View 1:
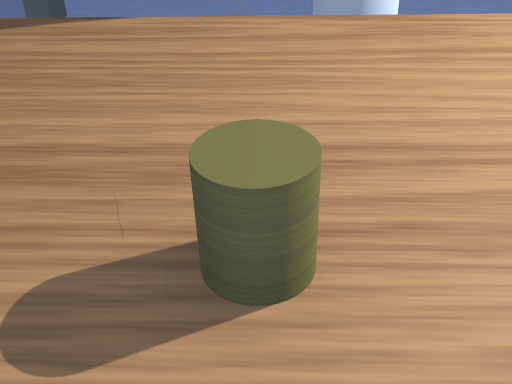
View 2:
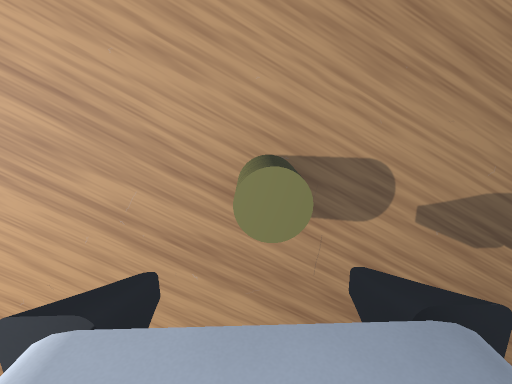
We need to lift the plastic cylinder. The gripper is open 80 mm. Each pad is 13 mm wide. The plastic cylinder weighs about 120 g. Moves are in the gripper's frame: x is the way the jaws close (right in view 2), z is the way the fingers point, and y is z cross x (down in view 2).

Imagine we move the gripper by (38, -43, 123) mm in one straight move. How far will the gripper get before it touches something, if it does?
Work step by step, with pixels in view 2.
Path of the gripper's tip: (254, 283) to (298, 148)
Height above the table: 134 mm to 11 mm
After 109 mm, a finger hits the plastic cylinder at (237, 188).
Answer: About 109 mm
